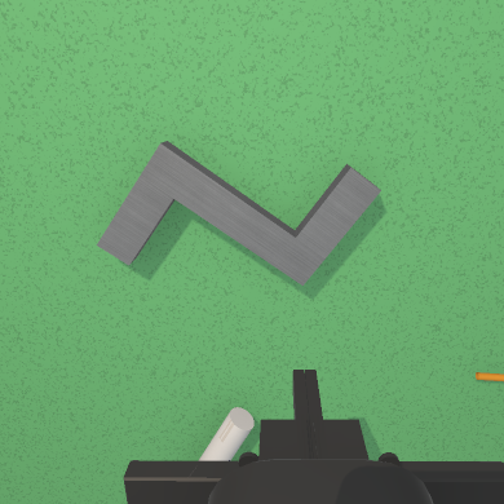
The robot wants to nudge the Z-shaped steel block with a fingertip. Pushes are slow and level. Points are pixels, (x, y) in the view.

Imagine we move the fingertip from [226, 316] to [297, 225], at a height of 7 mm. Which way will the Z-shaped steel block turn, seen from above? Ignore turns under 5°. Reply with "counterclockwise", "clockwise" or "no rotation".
counterclockwise
